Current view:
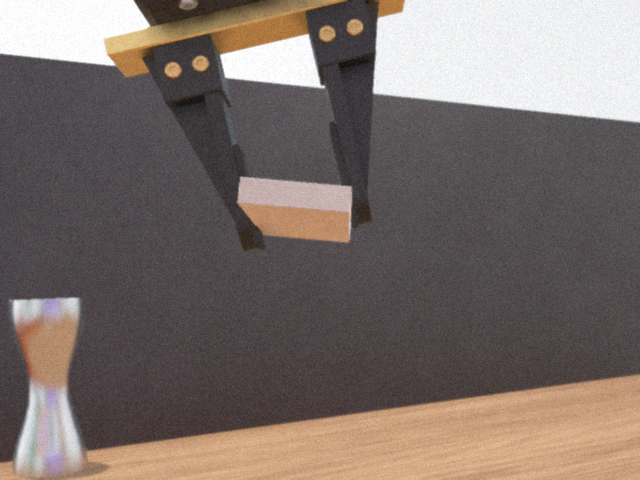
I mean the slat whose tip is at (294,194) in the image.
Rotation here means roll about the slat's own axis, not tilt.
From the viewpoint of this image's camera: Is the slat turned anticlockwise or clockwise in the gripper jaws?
Clockwise

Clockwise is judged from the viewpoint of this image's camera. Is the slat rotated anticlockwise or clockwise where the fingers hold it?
Clockwise
